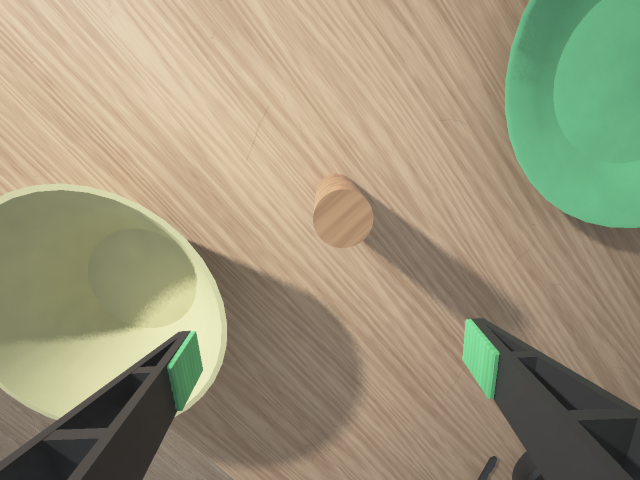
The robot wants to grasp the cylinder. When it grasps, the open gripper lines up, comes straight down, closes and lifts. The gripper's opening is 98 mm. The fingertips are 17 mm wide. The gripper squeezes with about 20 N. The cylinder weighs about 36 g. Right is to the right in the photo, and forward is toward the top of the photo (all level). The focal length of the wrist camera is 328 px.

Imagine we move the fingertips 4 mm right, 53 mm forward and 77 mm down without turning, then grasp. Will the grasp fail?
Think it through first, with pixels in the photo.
Open fingertips: (246, 183) and (424, 173)
Their height above the table: 61 mm
Way in: clear.
The fingers overlap it by 21 mm from their tips.
They only catch its edge, so the first finger pushes it aside.
Answer: Yes
